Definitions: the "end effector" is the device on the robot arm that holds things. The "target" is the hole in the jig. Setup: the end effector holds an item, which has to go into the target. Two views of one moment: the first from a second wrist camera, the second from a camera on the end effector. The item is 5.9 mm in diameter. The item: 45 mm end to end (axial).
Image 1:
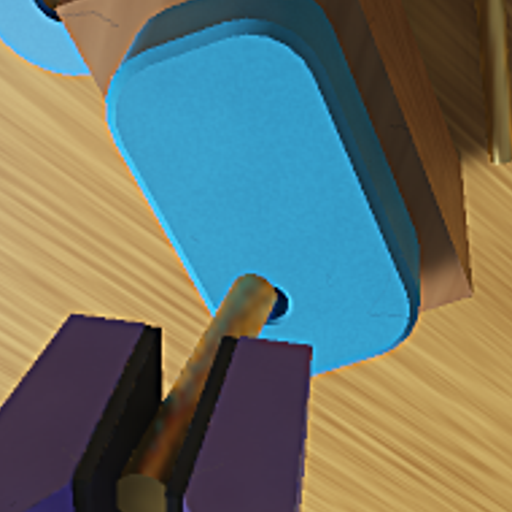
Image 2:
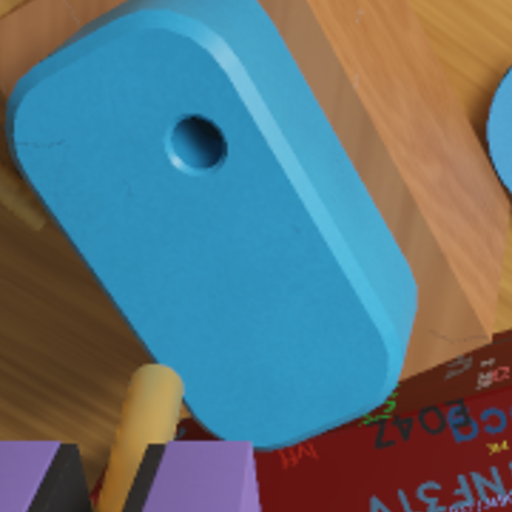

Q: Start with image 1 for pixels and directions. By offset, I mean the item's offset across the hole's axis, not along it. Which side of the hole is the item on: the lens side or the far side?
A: the lens side
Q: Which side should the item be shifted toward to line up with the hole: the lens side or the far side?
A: the far side
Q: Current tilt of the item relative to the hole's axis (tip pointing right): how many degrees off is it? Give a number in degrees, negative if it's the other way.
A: 8.2
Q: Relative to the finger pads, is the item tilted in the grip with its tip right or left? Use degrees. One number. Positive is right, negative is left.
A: 3.9
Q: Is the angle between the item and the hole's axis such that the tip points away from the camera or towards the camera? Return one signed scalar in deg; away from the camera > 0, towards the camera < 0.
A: 2.3
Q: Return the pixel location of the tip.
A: [253, 294]
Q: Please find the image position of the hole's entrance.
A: [268, 304]
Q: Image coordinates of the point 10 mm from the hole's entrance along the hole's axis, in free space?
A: [262, 339]
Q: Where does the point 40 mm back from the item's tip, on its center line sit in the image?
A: [158, 470]
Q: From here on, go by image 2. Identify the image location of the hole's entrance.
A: [195, 145]
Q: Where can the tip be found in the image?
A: [156, 386]
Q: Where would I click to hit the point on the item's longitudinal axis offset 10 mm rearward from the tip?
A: [145, 436]
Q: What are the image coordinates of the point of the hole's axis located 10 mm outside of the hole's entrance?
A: [174, 174]
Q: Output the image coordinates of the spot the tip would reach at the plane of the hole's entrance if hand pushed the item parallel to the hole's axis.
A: [213, 285]
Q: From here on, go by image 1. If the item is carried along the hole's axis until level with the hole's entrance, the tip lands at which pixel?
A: [272, 200]
